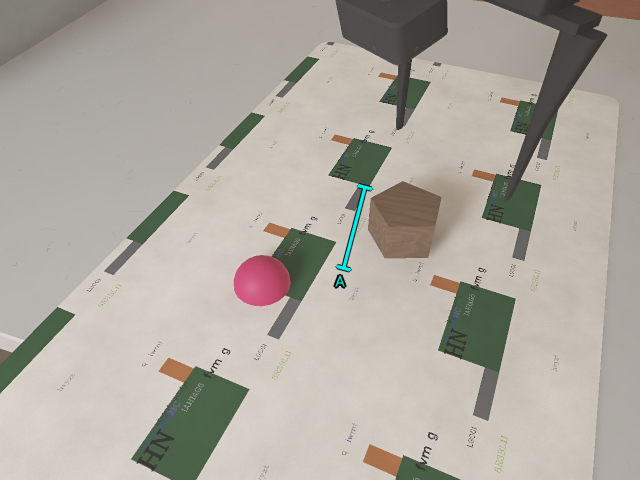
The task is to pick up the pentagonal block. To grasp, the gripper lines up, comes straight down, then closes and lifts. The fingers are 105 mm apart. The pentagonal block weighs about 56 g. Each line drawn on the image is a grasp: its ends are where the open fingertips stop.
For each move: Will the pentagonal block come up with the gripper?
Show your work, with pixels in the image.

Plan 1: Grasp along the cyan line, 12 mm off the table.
Open fingertips: (343, 268) and (365, 187)
Way in: clear.
Between the pads: nothing. They close 7 mm to the side of it.
Answer: No
